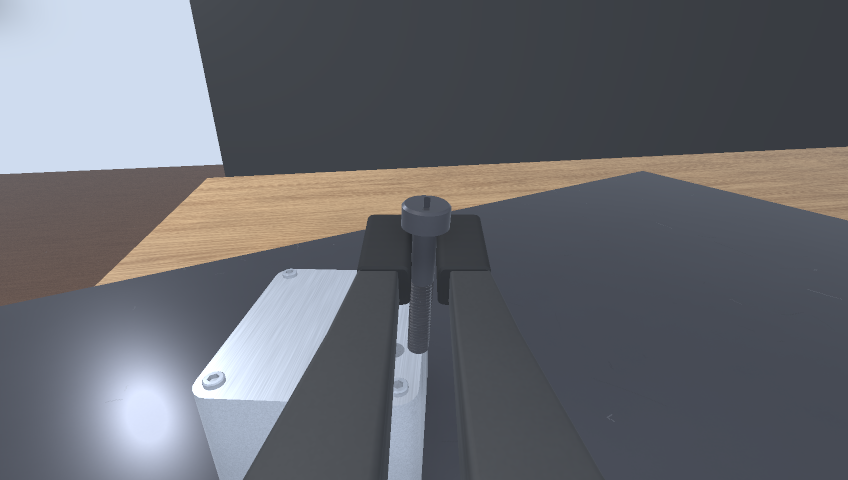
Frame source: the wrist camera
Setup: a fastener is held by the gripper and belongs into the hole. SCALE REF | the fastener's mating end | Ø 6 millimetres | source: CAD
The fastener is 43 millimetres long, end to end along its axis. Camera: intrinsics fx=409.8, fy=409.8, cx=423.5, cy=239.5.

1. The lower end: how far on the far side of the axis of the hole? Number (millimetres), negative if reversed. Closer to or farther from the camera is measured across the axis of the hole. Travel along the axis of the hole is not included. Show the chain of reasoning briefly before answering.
Lower end at (418, 347), hole at (392, 350)
Gap along the axis ≈ 6.5 mm
Pushed straight in, it lands at (418, 365)
Its miss has a component of 16.4 px closer to the camera
Scale that way ≈ 2.32 px/mm
Offset = 16.4 / 2.32 = 7.1 mm
Answer: -7.1
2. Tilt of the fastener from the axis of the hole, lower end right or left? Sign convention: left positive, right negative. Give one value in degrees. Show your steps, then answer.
Lower end at (418, 347)
30 mm back along its center line: (423, 252)
If it were straight, that would be at (417, 248)
The difference has a component of 6.1 px right
At about 4.1 px/mm, that's 6.1 / 4.1 = 1.5 mm
Its rear end leans asin(1.5 / 30) = 3° that way, so its lower end points left
Answer: 3
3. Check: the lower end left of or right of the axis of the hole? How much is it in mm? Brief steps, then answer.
Lower end at (418, 347), hole at (392, 350)
Gap along the axis ≈ 6.5 mm
Pushed straight in, it lands at (418, 365)
Its miss has a component of 25.0 px right
Scale that way ≈ 3.46 px/mm
Offset = 25.0 / 3.46 = 7.2 mm
Answer: Right, 7.2 mm
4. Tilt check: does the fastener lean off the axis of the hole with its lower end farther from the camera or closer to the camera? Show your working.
If it were straight, the fastener would be seen about 51° from end-on
It's seen about 48° from end-on
Its rear end leans 51 - 48 = 3° closer to the camera, so its lower end points farther from the camera
Answer: Farther
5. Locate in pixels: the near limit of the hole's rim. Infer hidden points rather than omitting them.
(392, 358)
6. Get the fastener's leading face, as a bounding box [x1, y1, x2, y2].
[407, 339, 428, 354]
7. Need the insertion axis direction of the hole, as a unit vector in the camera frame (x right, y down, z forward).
[0.00, 0.91, 0.41]
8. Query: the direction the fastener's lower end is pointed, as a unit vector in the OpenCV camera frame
[-0.05, 0.88, 0.47]
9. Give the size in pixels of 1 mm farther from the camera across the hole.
2.2
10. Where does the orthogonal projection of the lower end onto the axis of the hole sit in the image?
(392, 332)
